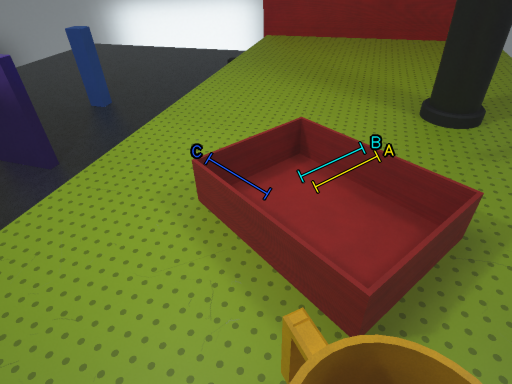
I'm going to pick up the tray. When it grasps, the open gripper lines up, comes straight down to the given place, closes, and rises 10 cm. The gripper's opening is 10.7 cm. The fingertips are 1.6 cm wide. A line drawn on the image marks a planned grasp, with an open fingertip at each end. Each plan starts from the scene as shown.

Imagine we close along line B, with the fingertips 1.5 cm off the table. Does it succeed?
Yes.

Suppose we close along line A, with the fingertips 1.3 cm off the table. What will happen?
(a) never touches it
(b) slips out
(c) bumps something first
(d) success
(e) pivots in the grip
d
